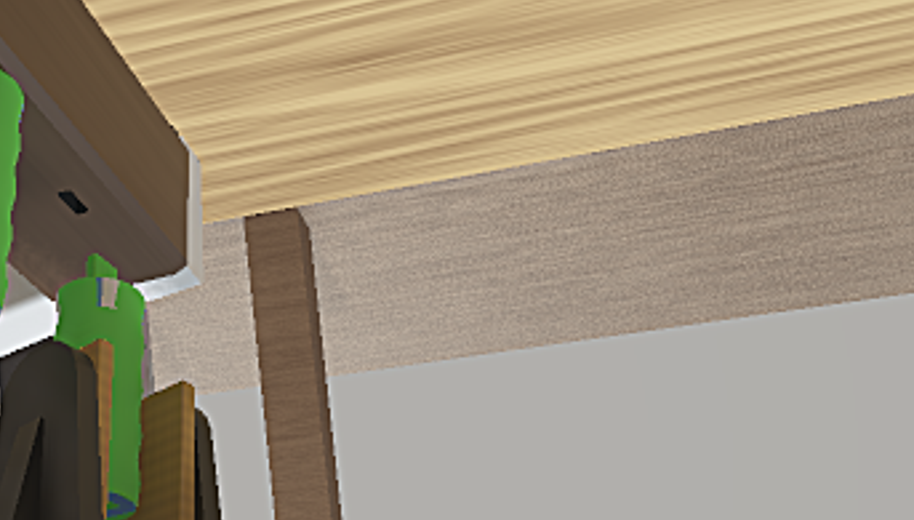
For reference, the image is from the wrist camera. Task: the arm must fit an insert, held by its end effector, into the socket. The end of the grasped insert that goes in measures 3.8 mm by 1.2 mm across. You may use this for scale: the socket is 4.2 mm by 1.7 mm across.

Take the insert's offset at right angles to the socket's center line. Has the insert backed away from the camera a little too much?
No
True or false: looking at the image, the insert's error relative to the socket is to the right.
True
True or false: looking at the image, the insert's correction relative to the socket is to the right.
False
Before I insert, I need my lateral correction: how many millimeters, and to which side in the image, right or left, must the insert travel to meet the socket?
3 mm, left
